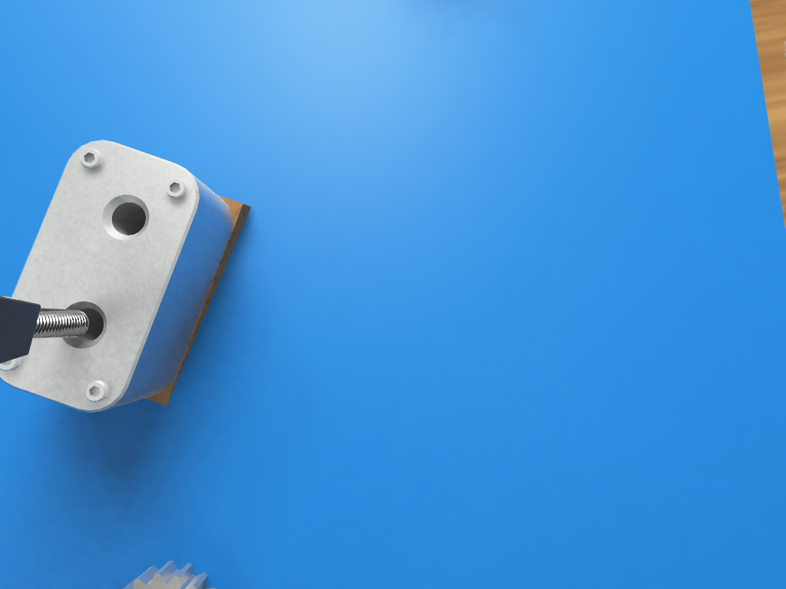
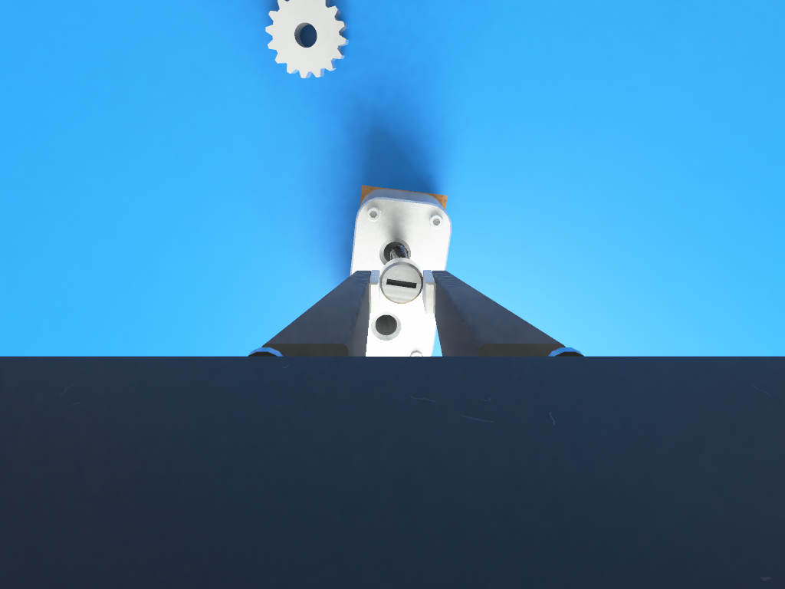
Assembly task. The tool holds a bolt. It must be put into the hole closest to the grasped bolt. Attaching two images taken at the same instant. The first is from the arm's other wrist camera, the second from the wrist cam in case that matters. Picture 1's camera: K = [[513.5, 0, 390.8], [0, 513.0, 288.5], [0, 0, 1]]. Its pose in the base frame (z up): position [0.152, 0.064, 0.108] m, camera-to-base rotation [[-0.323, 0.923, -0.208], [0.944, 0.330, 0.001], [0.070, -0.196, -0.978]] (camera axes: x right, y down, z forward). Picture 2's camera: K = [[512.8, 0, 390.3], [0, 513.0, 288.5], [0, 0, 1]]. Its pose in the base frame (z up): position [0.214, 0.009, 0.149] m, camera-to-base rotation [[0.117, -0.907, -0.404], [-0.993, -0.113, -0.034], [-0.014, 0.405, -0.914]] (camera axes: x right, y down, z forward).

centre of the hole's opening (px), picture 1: (82, 324)
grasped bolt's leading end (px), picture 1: (76, 323)
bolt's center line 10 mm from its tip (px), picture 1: (47, 323)
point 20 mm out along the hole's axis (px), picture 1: (19, 324)
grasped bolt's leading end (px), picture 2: (399, 254)
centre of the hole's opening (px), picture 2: (395, 253)
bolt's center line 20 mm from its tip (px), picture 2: (400, 269)
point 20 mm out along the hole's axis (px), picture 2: (395, 269)
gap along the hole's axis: 0.1 mm
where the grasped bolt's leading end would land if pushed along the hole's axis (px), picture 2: (399, 254)
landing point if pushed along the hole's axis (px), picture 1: (76, 323)

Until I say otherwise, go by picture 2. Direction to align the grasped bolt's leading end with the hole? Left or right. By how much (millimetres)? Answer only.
1.3 mm left

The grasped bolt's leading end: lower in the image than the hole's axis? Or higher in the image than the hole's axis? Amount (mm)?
0.0 mm
